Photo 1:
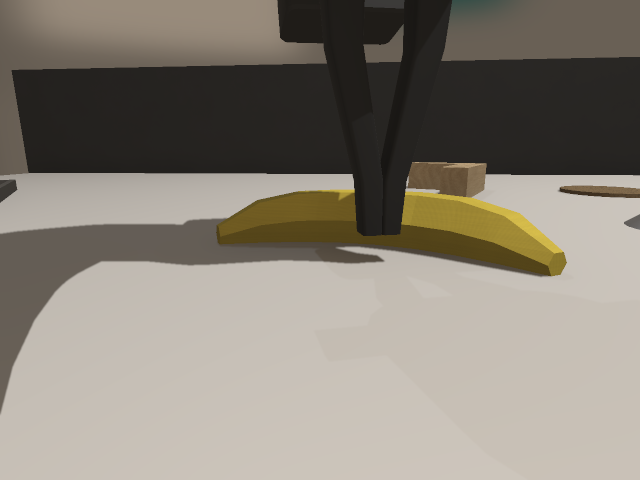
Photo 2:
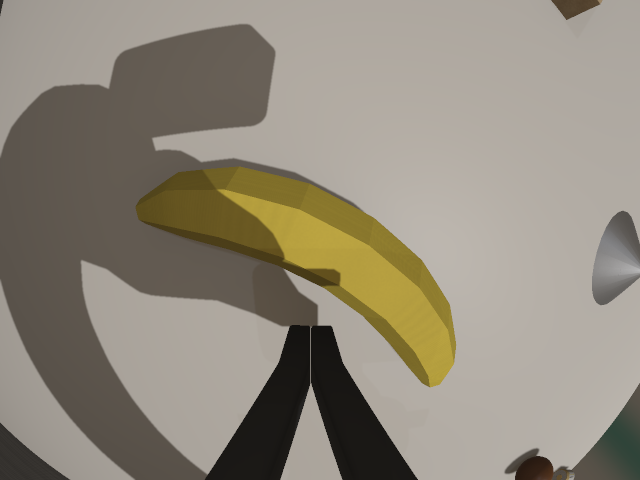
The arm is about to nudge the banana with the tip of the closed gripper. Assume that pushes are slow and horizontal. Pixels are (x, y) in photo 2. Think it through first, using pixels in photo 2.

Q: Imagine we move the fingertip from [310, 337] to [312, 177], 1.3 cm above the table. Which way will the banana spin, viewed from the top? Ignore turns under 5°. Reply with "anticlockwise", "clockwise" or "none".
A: Center of mass: [336, 270]
Looking along the push, its line passes 0.9 cm left of the center of mass.
Pushing on the left turns it clockwise.
Answer: clockwise
